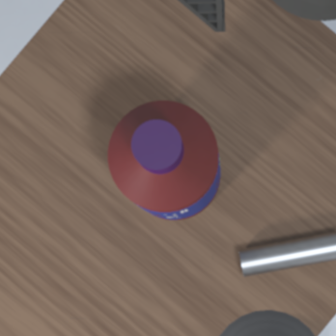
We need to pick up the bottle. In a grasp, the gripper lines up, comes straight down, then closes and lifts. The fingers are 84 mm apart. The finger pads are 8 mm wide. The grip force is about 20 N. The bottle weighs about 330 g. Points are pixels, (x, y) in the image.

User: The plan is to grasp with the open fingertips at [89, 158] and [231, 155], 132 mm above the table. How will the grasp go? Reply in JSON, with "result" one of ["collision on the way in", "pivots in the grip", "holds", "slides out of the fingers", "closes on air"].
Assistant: {"result": "holds"}
